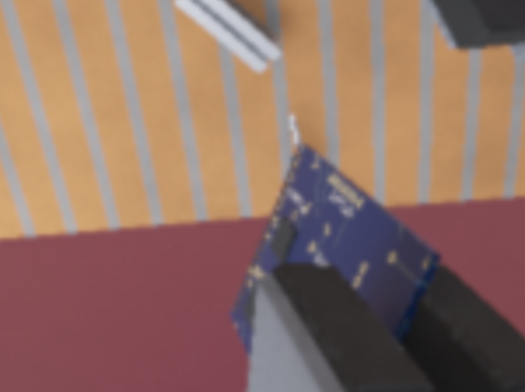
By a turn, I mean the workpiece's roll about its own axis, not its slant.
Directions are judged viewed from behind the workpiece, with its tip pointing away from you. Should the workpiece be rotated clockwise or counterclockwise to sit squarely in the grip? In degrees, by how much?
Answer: counterclockwise, 18°

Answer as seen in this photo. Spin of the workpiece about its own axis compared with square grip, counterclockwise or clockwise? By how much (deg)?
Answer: clockwise, 18°

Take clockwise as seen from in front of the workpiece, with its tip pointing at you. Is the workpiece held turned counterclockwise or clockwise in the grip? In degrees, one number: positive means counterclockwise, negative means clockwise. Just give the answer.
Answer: 18
